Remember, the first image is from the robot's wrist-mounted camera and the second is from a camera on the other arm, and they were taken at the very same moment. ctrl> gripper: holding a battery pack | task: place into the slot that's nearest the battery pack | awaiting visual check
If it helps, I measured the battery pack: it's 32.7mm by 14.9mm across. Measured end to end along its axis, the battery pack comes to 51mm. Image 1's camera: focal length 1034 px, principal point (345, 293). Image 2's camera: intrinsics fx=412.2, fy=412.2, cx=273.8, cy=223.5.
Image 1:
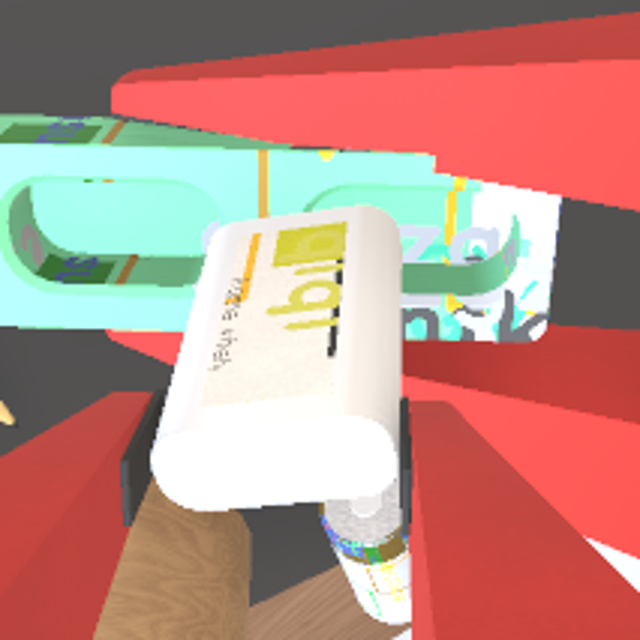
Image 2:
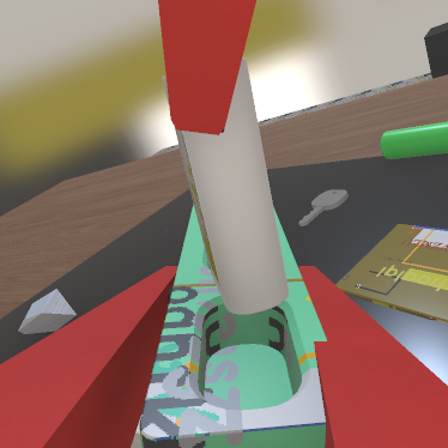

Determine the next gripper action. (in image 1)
Tilt the battery pack's tail end 10 degrees closer to the camera, pivoting on its leading end. Turn it 11 degrees clockwise, as seen from its tail end. Move the battery pack 18.3 mm right. Then slide it straight in.
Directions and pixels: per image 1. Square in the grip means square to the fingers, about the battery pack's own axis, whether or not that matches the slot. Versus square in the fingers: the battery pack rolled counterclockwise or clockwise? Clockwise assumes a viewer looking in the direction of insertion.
counterclockwise
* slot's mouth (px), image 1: (412, 247)
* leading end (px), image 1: (305, 248)
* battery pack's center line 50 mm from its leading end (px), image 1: (274, 462)
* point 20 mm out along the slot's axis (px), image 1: (415, 299)
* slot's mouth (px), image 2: (247, 338)
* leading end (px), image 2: (246, 281)
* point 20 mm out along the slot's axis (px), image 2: (245, 251)
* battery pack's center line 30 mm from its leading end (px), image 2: (221, 165)
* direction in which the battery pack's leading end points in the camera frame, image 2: [0.17, 0.93, 0.33]
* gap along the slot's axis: 4.2 mm
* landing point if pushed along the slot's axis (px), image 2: (247, 296)
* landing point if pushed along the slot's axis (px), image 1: (307, 239)
